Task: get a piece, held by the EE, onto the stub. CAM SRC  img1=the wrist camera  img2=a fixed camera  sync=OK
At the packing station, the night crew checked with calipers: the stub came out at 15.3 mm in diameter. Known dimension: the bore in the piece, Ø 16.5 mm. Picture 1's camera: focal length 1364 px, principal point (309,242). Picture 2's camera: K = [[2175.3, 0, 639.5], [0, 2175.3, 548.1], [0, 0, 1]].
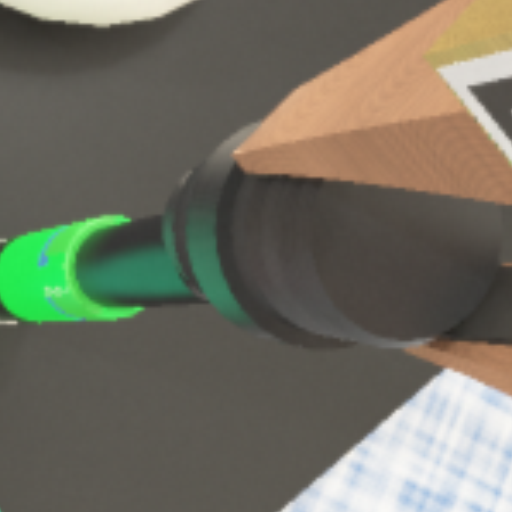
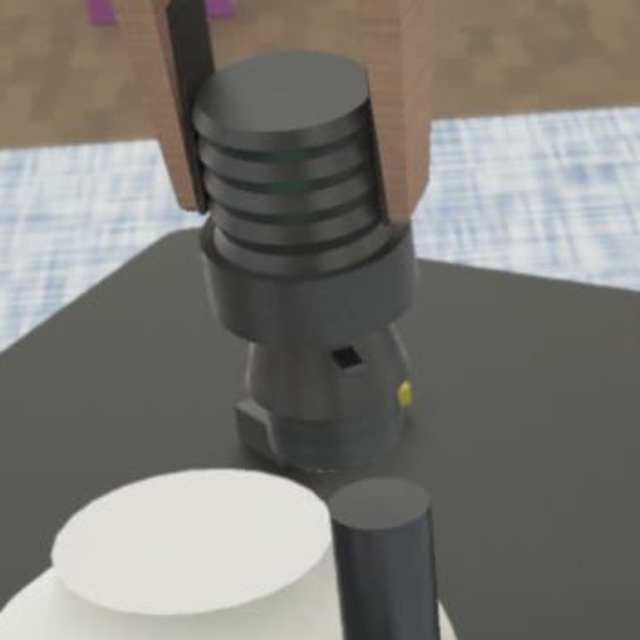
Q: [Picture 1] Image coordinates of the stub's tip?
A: (219,252)
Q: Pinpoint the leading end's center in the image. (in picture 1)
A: (227,226)
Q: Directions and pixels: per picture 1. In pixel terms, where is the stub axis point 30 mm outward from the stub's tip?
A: (315,239)
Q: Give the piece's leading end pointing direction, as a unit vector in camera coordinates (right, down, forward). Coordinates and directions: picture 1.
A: [-0.40, -0.02, 0.91]
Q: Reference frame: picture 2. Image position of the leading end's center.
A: (336,433)
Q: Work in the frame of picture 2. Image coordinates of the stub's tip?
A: (379,503)
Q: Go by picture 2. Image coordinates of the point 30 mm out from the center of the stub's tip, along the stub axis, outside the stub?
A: (362,321)
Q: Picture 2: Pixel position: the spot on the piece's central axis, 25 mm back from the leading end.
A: (315,287)
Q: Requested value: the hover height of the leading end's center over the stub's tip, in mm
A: 12
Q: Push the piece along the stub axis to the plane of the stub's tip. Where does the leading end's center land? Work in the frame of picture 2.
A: (344,503)
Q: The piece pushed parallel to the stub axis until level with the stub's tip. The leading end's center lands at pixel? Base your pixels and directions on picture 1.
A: (193,232)
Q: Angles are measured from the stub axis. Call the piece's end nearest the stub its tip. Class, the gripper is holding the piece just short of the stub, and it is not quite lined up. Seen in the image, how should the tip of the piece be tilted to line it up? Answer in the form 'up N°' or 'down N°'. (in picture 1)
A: down 4°
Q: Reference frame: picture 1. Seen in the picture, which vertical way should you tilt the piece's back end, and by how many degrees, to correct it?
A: Up, 4°
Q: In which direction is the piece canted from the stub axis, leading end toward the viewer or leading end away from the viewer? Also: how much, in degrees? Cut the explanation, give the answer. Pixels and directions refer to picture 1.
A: 6° away
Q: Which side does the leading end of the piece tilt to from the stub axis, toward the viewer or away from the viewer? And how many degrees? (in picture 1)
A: 6° away
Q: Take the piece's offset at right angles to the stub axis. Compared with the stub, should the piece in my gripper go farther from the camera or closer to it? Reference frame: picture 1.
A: It should go farther from the camera.
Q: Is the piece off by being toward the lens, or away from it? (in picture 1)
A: Toward the lens, 4 mm.
